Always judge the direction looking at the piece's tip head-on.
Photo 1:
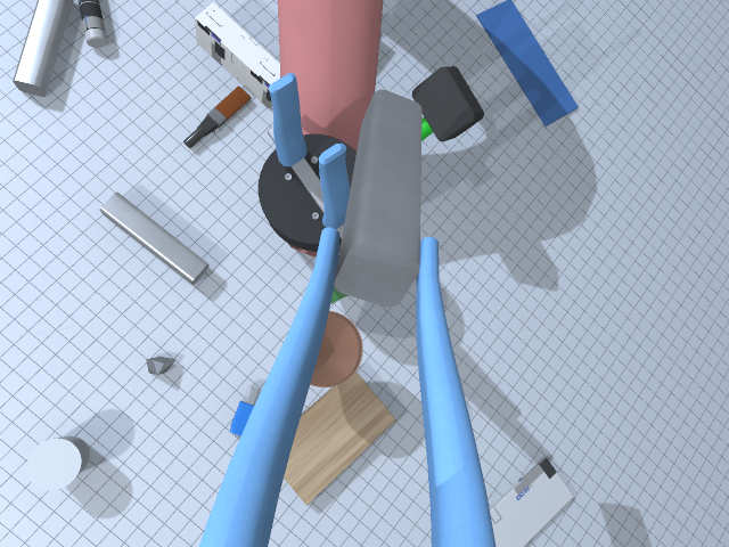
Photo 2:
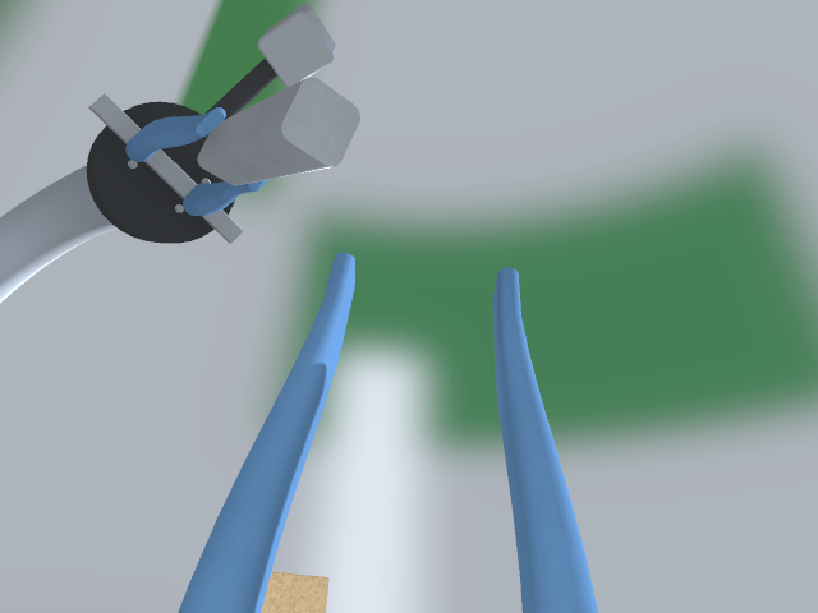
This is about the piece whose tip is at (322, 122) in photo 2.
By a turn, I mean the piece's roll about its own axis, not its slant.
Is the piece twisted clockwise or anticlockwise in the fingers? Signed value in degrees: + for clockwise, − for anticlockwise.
-17
